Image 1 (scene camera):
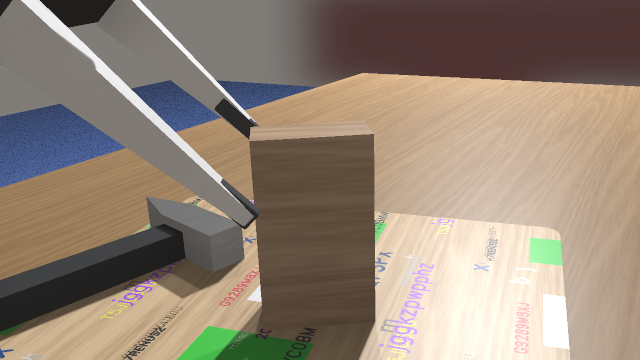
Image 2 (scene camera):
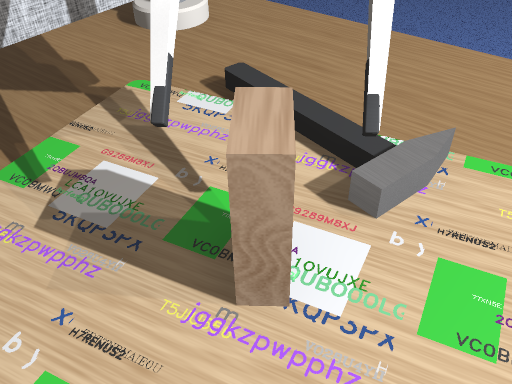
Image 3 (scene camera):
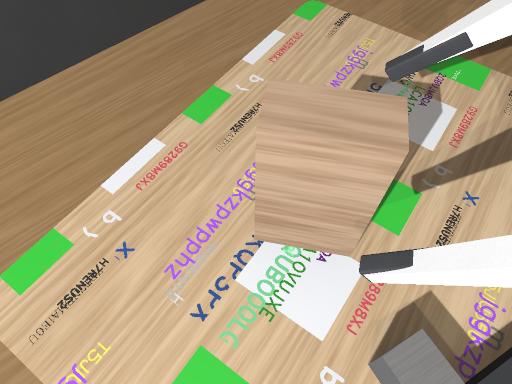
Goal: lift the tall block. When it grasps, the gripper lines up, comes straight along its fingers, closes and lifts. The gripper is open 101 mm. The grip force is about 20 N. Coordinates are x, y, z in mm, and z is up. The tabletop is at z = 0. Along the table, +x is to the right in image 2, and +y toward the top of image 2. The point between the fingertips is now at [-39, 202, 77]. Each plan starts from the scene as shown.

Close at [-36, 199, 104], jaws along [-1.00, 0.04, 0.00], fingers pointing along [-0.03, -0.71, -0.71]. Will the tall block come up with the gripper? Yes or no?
No

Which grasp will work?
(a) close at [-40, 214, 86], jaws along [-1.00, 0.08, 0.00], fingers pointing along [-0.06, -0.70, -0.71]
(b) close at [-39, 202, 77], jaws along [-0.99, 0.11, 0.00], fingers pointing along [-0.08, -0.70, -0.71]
(b)

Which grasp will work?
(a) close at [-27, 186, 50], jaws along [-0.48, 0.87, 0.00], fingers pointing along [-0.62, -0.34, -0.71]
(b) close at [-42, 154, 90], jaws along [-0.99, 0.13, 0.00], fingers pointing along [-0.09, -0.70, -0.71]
(b)

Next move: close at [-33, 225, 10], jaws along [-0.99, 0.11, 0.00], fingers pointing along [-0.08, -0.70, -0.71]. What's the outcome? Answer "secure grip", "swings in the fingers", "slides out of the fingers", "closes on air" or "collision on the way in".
collision on the way in

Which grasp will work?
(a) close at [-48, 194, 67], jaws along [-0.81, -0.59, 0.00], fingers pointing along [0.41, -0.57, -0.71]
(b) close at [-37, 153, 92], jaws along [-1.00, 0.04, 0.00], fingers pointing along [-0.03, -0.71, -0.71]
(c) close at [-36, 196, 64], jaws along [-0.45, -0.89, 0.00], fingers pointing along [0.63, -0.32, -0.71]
(b)

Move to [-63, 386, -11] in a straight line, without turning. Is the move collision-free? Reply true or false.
false

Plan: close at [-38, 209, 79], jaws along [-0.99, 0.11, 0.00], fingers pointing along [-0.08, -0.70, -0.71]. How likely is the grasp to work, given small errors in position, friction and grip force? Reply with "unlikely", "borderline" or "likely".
borderline

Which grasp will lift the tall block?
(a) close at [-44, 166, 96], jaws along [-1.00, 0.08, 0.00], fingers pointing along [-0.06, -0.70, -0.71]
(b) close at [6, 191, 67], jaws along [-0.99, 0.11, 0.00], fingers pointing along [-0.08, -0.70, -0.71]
(a)
